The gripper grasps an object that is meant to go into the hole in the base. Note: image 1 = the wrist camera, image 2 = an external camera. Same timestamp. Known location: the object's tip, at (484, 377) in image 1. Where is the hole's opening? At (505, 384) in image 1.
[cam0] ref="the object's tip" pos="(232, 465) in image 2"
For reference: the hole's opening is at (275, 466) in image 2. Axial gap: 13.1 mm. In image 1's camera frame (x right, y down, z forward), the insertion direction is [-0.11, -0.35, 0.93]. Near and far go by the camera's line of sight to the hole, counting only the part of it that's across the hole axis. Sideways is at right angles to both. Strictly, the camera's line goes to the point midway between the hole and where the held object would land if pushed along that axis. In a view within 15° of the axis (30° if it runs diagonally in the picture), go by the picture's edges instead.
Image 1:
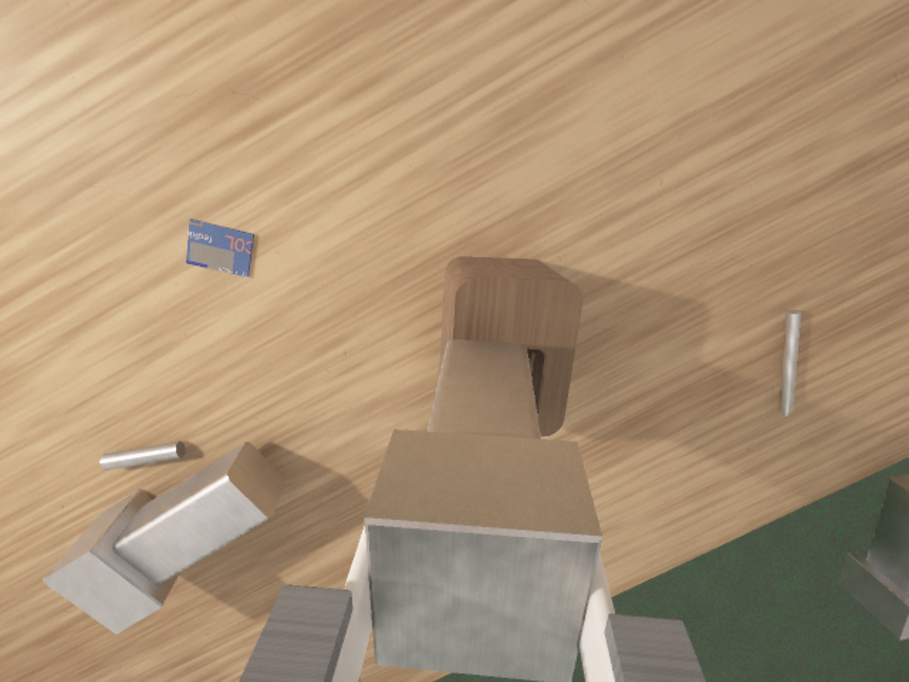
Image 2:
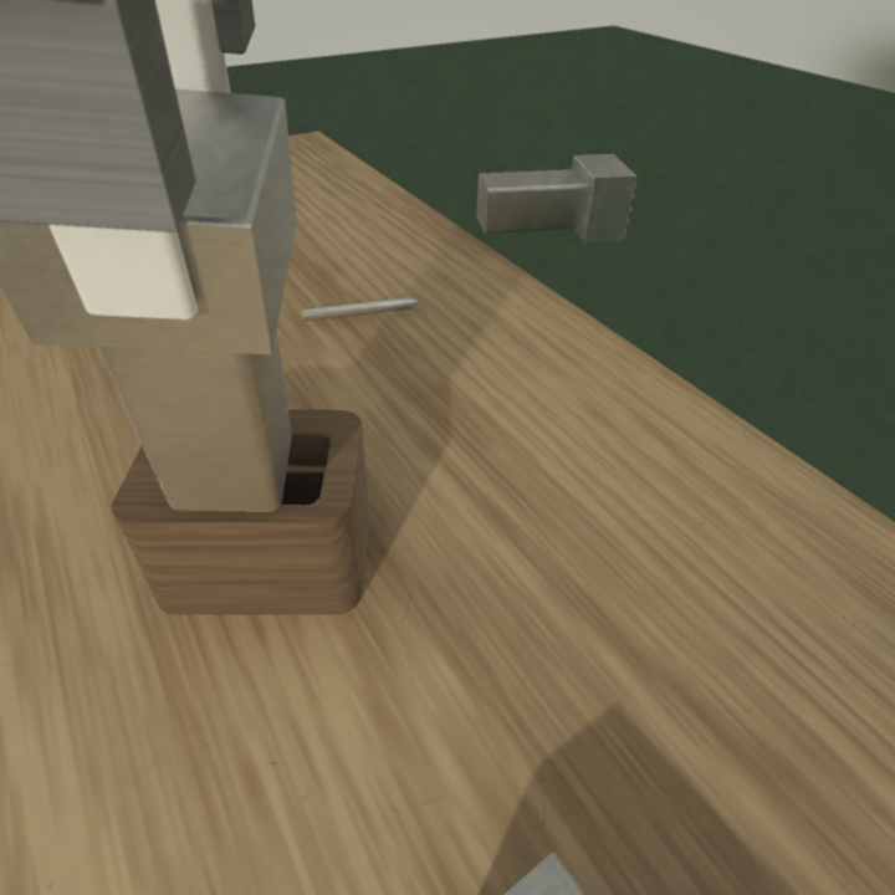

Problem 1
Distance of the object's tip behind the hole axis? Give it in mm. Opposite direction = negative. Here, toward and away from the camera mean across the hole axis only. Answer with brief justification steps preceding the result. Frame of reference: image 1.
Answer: Image 1: tip at (484, 377), hole at (505, 384)
Image 2: tip at (232, 465), hole at (275, 466)
Let g be the gap along the axis, d the offset away from image 1's camera, and s the offset to the right in image 1
s ≈ -7.6 mm
In image 1 it looks -7.1 mm out along the axis: 0.48 g + 0.88 d + 0.03 s = -7.1
In image 2 it looks 3.3 mm out along the axis: 0.74 g + 0.09 d + 0.67 s = 3.3
Solving: g = 13.2 mm, d = -15.0 mm
Final answer: -15.0
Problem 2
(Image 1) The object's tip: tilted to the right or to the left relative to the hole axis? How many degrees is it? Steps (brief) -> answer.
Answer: Tip at (484, 377)
50 mm back along its center line: (482, 442)
If it were straight, that would be at (507, 434)
The difference has a component of 26.5 px to the left
At about 2.71 px/mm, that's 26.5 / 2.71 = 9.8 mm
Its back end leans asin(9.8 / 50) = 11° that way, so its tip points to the right
Final answer: Right, 11 deg
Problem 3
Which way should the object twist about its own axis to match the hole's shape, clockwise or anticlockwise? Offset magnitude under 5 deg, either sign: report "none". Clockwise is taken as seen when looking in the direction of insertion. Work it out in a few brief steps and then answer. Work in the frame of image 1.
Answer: Across its tip, its midline runs from (445, 374) to (524, 379)
Matched to the hole, that would run from (445, 373) to (524, 380)
So it's rolled about 2° anticlockwise
Final answer: none
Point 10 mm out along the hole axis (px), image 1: (509, 393)
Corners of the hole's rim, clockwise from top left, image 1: (470, 349), (546, 350), (537, 417), (465, 417)
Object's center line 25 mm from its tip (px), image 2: (220, 420)
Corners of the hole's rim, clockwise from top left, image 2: (236, 432), (331, 433), (318, 503), (211, 502)
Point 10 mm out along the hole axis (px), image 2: (270, 446)
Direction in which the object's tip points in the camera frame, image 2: [-0.09, 0.62, 0.78]
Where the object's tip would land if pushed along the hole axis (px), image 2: (240, 491)
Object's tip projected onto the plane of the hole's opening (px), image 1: (480, 366)
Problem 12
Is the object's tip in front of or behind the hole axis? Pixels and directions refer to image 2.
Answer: In front
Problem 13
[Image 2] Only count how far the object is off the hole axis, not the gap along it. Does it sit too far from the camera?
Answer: No.
